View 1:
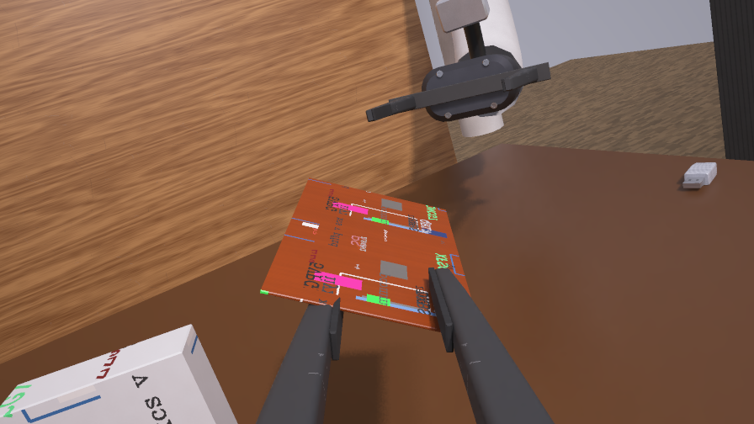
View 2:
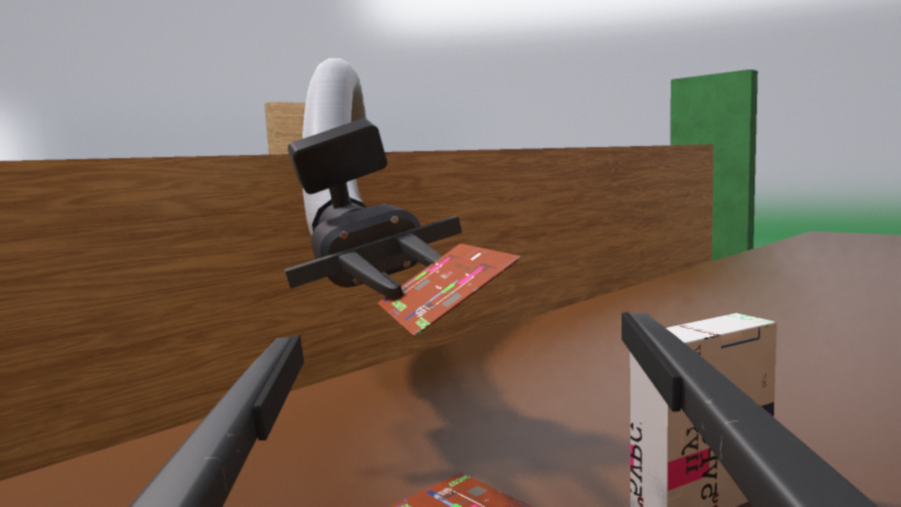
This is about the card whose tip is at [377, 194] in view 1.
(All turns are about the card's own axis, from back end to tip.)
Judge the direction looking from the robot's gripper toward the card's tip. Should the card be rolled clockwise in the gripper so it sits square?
no

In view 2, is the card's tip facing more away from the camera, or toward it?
toward

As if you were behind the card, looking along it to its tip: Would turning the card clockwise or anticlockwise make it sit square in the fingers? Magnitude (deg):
17.5 degrees anticlockwise
